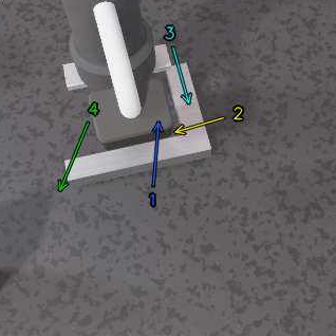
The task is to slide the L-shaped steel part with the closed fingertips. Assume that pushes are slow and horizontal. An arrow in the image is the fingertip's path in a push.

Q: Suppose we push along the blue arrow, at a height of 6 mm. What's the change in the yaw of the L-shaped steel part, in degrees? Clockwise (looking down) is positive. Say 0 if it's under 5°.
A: 0
